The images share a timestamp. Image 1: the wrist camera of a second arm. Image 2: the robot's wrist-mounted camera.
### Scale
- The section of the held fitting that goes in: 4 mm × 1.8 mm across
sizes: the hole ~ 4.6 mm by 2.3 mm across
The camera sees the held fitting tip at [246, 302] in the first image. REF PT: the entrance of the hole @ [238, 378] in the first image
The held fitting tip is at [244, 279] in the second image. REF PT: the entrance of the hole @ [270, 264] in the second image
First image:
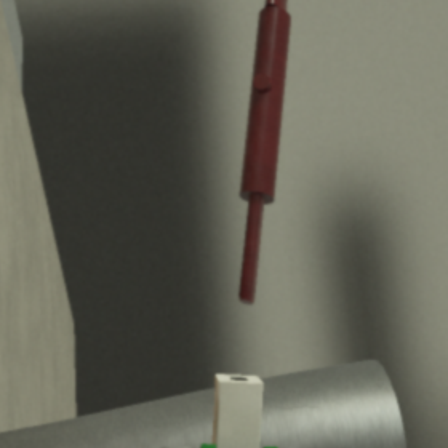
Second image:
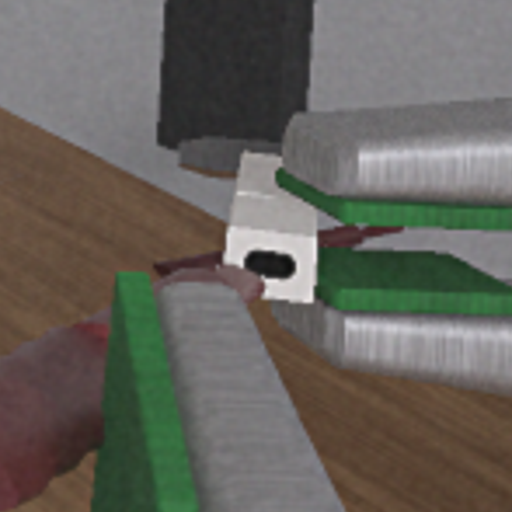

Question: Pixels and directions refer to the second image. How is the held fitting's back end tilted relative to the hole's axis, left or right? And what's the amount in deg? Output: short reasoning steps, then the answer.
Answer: Tip at [244, 279]
50 mm back along its center line: [68, 388]
If it were straight, that would be at [218, 474]
The difference has a component of 150.3 px left
At about 17.11 px/mm, that's 150.3 / 17.11 = 8.8 mm
Its back end leans asin(8.8 / 50) = 10° that way, so its tip points right
So: Left, 10 deg

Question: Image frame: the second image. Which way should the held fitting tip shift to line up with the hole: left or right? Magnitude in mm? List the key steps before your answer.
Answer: Tip at [244, 279], hole at [270, 264]
Gap along the axis ≈ 9.7 mm
Pushed straight in, it lands at [247, 254]
Its miss has a component of 22.3 px left
Scale that way ≈ 11.55 px/mm
Offset = 22.3 / 11.55 = 1.9 mm
So: Right, 1.9 mm

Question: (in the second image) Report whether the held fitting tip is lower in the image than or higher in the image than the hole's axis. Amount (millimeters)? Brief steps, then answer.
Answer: Tip at [244, 279], hole at [270, 264]
Gap along the axis ≈ 9.7 mm
Pushed straight in, it lands at [247, 254]
Its miss has a component of 10.0 px toward the top of the picture
Scale that way ≈ 11.81 px/mm
Offset = 10.0 / 11.81 = 0.8 mm
So: Higher, 0.8 mm

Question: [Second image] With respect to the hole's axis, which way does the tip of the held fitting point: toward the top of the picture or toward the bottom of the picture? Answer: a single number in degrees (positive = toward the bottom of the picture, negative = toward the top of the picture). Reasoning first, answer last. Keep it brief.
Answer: Tip at [244, 279]
50 mm back along its center line: [68, 388]
If it were straight, that would be at [218, 474]
The difference has a component of 74.6 px toward the top of the picture
At about 17.81 px/mm, that's 74.6 / 17.81 = 4.2 mm
Its back end leans asin(4.2 / 50) = 5° that way, so its tip points toward the bottom of the picture
So: 5

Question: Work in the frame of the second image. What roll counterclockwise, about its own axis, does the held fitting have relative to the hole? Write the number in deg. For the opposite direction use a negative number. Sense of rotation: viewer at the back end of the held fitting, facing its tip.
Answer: -17

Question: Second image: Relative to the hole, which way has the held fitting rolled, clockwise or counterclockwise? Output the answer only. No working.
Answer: Clockwise
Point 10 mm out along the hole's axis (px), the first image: [242, 300]
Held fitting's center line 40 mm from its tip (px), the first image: [273, 31]
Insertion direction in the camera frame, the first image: [-0.05, 0.99, -0.14]
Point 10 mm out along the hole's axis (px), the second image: [268, 291]
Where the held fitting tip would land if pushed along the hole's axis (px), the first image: [242, 377]

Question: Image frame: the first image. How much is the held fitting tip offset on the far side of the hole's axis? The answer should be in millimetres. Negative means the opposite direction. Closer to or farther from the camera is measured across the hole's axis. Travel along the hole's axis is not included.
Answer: 2.1

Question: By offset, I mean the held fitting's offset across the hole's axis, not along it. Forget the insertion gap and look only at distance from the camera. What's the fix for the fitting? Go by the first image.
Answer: Move it toward the camera.
